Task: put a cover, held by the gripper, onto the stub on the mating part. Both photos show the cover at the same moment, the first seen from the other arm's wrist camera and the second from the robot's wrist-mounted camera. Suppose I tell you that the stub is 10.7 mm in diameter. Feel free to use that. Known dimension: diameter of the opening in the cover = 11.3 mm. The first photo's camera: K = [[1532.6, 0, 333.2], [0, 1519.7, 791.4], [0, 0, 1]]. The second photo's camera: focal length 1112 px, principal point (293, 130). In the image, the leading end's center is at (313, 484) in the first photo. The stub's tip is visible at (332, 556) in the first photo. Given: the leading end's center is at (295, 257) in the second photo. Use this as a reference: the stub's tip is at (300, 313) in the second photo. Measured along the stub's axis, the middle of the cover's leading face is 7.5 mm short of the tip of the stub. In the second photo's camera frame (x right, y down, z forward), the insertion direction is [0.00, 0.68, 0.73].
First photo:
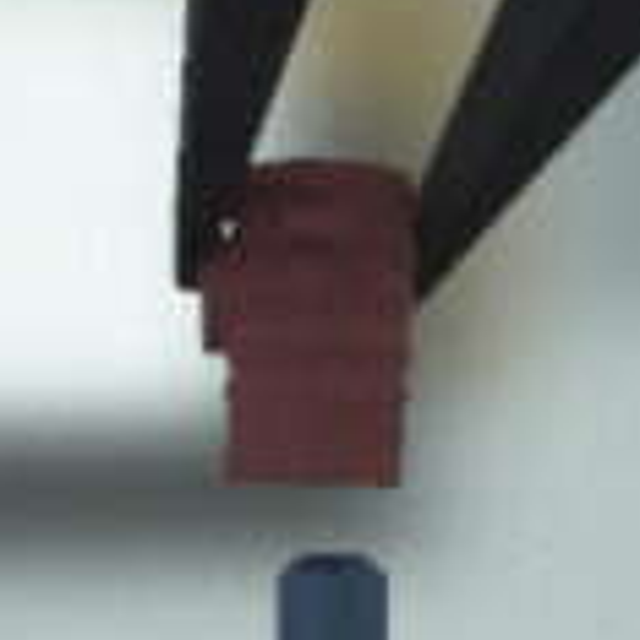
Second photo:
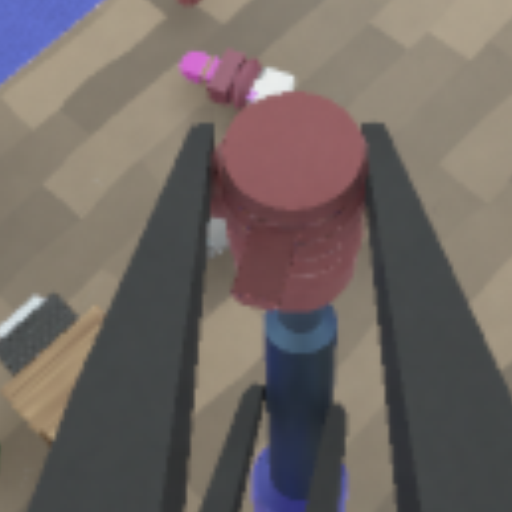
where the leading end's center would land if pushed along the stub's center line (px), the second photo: (295, 288)
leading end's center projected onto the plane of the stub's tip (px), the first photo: (313, 561)
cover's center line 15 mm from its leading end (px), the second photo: (294, 204)
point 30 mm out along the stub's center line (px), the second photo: (301, 176)
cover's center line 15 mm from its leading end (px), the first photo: (318, 325)
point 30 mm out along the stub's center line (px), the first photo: (332, 238)

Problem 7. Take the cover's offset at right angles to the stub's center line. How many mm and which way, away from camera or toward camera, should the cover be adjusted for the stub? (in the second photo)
4.4 mm toward the camera.

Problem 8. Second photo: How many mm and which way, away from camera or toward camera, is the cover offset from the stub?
4.4 mm away from the camera.

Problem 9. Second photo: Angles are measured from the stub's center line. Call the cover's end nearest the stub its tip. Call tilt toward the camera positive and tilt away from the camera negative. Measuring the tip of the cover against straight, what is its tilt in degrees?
-9°
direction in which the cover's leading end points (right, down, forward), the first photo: [-0.03, 0.98, 0.20]
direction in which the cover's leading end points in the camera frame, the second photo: [0.01, 0.55, 0.83]

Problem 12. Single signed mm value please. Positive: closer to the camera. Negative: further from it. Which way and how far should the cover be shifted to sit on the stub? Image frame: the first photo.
4.1
